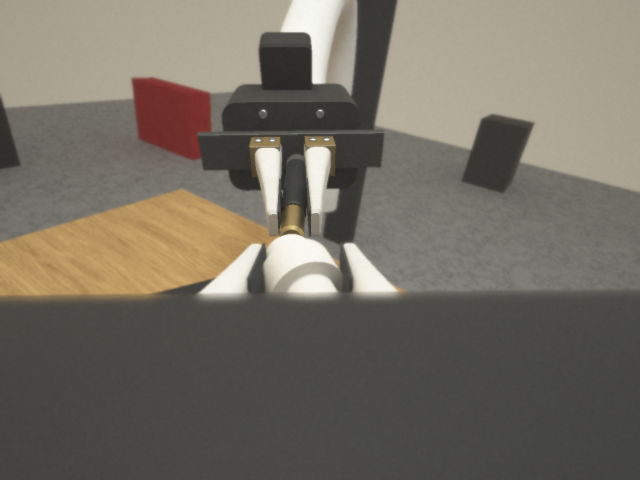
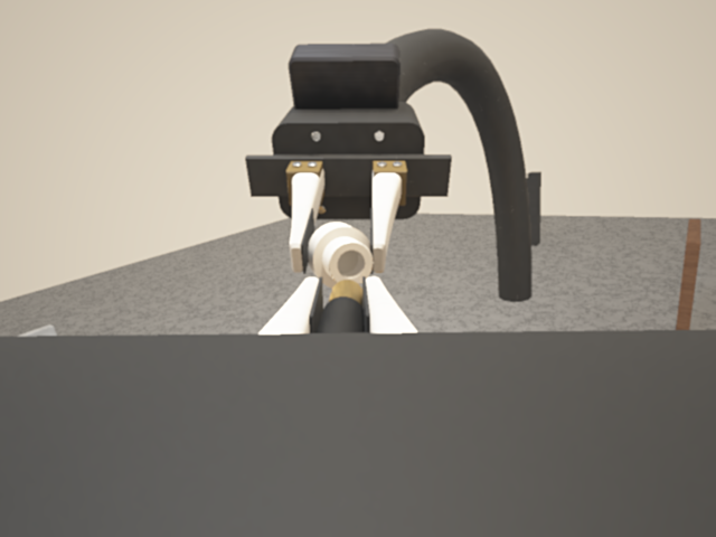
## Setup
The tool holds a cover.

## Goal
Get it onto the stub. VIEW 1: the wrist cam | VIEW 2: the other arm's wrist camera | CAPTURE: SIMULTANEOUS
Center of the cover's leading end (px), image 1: (287, 254)
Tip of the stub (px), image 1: (291, 237)
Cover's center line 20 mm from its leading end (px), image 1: (306, 290)
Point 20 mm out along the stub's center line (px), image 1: (289, 267)
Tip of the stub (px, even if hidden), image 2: (347, 293)
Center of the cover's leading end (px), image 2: (351, 264)
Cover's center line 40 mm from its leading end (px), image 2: (325, 245)
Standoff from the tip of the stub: 19 mm
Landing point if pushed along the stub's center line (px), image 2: (348, 278)
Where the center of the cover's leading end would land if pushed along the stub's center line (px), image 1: (290, 226)

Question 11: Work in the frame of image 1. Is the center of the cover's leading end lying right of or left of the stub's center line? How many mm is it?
Left, 1 mm

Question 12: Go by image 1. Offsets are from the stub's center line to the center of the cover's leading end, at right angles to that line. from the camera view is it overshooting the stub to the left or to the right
to the left

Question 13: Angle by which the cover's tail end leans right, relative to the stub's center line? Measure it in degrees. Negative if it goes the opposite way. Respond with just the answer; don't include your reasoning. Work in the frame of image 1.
19.2

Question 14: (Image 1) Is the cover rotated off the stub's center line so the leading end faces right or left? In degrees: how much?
Left, 19.2°

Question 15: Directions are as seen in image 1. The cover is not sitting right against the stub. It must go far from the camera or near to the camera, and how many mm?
Far from the camera, by 5 mm.

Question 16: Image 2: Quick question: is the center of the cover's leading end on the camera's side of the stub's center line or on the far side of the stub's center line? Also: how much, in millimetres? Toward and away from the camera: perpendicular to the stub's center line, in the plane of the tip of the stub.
Camera's side, 5 mm

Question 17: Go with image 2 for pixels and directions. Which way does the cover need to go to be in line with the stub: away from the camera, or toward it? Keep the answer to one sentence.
It needs to go away from the camera.

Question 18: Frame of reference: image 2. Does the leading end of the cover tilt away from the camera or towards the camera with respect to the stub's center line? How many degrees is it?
Towards, 4.5°

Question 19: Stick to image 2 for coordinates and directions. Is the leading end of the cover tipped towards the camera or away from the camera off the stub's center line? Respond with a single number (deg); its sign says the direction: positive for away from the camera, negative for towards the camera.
-4.5
